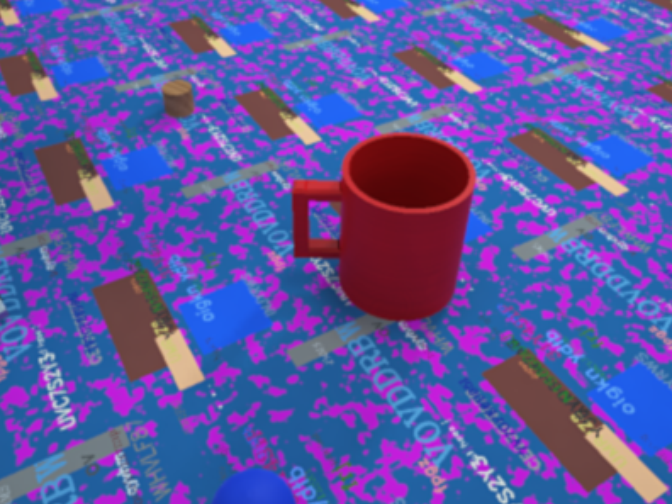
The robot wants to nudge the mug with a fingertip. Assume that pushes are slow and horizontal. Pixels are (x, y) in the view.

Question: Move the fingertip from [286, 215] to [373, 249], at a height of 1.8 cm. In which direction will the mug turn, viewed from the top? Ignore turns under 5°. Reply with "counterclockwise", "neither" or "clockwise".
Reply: neither
